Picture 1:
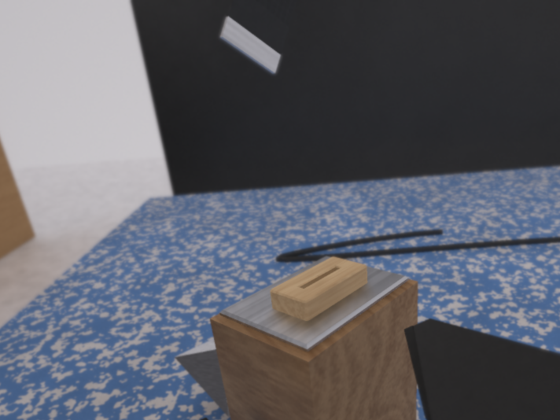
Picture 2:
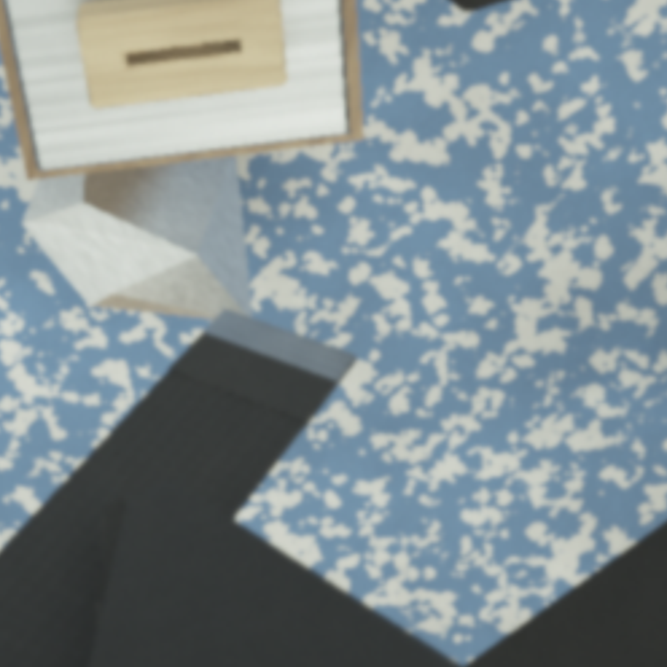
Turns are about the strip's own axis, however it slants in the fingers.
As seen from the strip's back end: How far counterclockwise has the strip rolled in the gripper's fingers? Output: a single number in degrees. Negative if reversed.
-32.2
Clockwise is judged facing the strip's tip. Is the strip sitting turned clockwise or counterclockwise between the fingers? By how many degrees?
Counterclockwise, 32.2°
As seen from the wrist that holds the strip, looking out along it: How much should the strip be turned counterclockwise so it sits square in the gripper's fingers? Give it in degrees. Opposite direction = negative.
32.2
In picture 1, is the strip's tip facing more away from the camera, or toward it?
Toward
